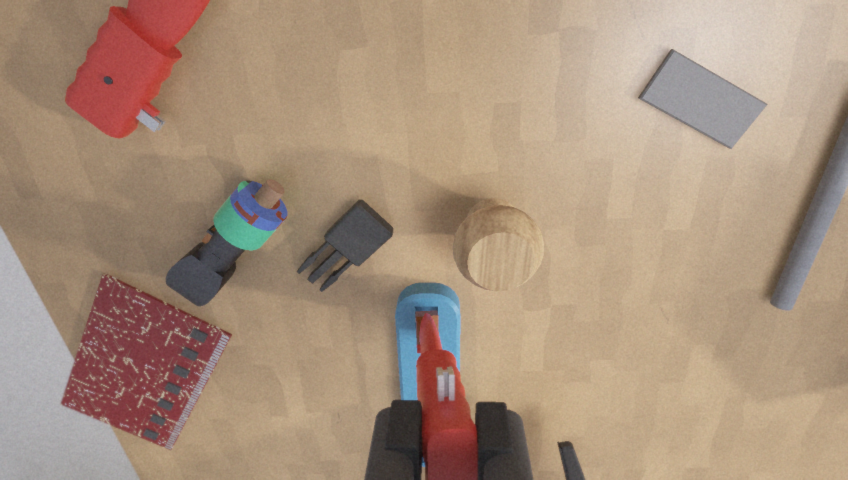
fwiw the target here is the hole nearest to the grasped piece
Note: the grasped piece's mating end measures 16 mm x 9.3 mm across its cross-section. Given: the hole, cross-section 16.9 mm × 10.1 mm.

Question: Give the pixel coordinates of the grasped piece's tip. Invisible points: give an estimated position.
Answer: [426, 324]
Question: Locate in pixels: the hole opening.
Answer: [426, 322]
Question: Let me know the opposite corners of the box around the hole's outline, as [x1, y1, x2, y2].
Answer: [414, 306, 438, 337]
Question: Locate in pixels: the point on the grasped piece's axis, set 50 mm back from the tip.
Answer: [437, 386]
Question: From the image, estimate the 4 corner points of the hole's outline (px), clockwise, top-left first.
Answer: [414, 306], [437, 306], [438, 337], [416, 337]
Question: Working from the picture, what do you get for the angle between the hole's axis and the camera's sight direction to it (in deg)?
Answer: 37°
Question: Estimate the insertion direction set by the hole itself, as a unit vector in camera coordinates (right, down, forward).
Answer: [0.05, -0.44, 0.90]
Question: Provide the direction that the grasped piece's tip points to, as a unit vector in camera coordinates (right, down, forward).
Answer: [-0.07, -0.22, 0.97]
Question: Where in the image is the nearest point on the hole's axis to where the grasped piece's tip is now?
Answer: [426, 325]
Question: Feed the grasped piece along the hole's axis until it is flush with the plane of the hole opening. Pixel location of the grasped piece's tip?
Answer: [426, 321]
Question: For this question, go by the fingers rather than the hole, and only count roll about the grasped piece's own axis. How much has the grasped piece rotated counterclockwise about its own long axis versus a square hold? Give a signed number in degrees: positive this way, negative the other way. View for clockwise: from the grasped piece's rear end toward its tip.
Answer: 1
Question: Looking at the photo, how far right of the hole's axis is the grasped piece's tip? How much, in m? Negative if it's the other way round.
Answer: -0.0003
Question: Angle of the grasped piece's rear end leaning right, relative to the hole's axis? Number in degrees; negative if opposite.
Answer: 6
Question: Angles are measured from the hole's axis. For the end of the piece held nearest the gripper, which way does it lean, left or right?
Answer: right
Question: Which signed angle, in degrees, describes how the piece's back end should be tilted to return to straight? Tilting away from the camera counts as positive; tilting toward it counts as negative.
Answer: +14°
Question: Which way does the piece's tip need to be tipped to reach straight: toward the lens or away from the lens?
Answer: Toward the lens, by 14°.
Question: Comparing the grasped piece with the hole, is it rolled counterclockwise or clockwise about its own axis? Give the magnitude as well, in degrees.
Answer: 0°
